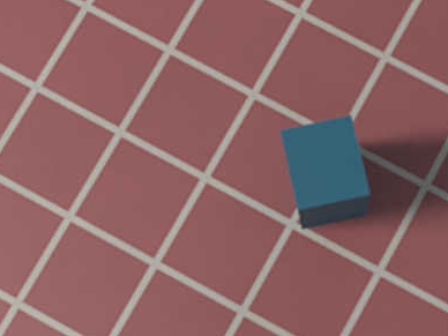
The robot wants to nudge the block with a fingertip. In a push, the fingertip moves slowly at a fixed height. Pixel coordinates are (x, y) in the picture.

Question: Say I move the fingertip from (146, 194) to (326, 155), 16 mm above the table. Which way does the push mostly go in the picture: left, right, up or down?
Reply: right

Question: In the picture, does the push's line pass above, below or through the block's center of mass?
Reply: Above it

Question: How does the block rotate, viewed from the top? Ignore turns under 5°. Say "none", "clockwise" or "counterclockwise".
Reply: clockwise
